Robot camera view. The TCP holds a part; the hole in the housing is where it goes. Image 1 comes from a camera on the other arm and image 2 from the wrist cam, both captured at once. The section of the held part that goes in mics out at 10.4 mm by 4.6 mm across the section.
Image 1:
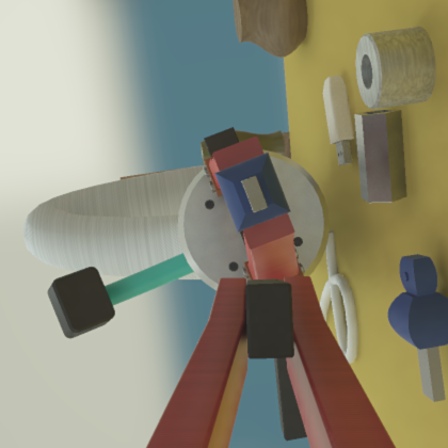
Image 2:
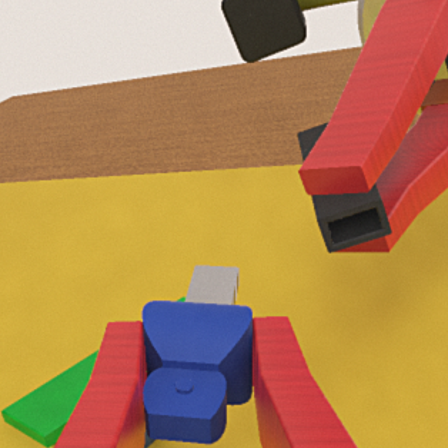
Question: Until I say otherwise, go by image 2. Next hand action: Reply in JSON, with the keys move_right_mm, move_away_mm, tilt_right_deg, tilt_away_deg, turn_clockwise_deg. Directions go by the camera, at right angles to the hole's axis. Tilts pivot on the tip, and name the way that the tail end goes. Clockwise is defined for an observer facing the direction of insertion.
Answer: {"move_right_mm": 33.5, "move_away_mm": -4.8, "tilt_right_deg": 8, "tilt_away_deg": -1, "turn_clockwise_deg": -19}

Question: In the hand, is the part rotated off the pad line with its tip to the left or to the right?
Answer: right
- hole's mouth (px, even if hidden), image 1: [264, 305]
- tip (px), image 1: [254, 194]
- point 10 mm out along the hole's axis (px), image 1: [263, 303]
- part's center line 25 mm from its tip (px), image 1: [253, 192]
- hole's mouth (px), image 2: [354, 226]
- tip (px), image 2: [217, 274]
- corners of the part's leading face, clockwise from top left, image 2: [196, 265], [237, 267], [238, 282], [197, 280]
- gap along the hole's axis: 4.4 mm
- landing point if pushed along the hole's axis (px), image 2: [217, 264]
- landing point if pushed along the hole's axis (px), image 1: [254, 192]

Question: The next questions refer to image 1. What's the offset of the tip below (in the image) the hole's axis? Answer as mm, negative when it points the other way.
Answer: -33.7

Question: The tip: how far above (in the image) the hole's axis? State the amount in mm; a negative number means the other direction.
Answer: 33.7

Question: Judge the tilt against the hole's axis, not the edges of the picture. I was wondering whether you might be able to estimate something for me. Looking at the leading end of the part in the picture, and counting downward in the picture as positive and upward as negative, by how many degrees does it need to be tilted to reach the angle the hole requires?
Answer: -8°

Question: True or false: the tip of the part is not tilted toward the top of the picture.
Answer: True

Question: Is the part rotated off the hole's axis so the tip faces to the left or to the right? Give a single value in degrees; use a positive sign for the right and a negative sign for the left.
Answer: 1
